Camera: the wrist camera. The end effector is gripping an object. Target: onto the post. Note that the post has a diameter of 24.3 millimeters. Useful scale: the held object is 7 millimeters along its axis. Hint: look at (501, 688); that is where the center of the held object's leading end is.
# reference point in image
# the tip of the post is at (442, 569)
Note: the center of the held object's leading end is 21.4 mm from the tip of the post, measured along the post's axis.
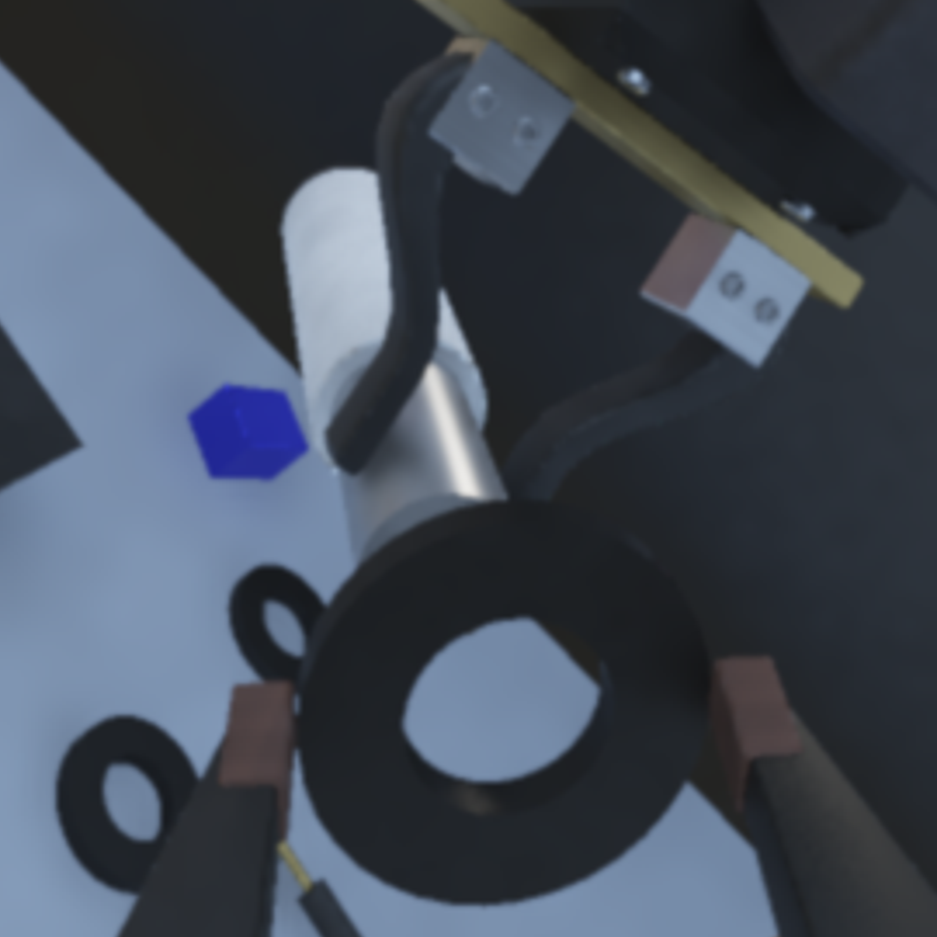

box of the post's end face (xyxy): [356, 494, 526, 642]
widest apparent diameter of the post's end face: 173 px
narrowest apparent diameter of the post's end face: 144 px
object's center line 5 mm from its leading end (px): (508, 711)
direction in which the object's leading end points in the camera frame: [-0.20, -0.18, 0.96]
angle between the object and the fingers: 14°
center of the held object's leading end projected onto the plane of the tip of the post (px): (470, 588)
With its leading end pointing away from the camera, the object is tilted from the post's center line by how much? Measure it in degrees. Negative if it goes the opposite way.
7
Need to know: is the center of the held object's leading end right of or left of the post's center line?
right
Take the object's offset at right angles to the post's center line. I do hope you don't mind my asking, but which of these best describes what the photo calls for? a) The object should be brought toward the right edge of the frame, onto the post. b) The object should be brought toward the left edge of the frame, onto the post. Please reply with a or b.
b
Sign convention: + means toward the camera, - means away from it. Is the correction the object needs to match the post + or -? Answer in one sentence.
The correction is +.
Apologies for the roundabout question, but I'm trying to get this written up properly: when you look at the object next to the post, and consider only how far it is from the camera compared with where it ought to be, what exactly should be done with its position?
Move it closer to the camera
